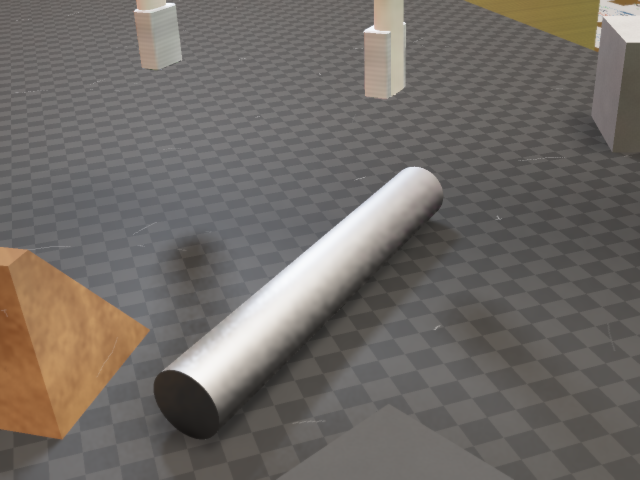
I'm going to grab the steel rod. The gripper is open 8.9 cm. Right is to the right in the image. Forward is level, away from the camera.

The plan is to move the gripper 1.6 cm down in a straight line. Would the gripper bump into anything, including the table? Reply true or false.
false
